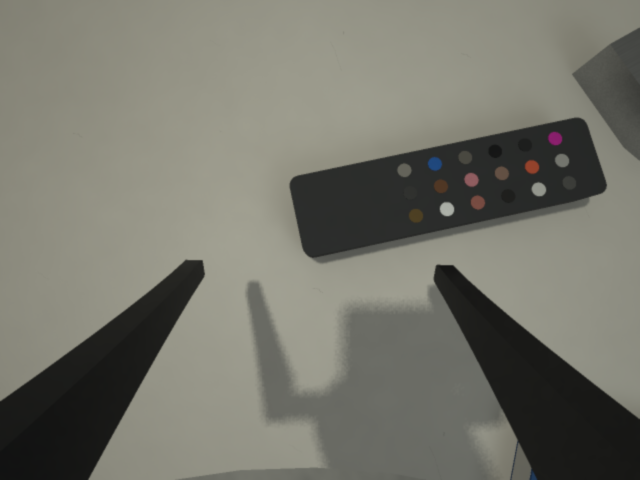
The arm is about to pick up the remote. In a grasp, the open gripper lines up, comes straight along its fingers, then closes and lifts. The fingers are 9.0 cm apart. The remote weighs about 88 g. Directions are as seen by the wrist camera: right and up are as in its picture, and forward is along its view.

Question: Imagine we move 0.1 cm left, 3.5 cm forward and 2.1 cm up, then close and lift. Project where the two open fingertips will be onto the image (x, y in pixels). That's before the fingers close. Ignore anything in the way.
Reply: (227, 219) and (406, 222)

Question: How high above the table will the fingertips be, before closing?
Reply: 1.5 cm

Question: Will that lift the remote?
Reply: No.

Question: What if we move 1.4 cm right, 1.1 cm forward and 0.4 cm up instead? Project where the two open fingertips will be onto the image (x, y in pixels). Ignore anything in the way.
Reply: (247, 256) and (457, 260)

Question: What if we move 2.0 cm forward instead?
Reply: (220, 263) and (417, 267)
